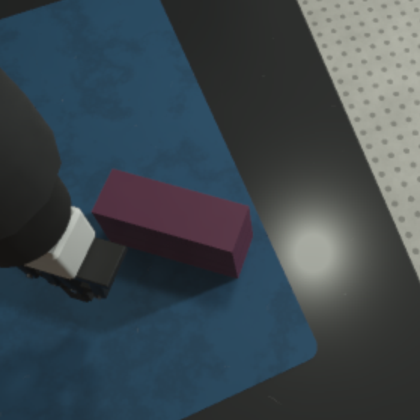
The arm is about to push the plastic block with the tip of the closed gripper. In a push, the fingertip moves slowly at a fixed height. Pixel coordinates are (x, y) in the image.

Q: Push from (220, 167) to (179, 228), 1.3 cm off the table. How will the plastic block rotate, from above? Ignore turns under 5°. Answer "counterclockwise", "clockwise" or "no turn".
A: no turn
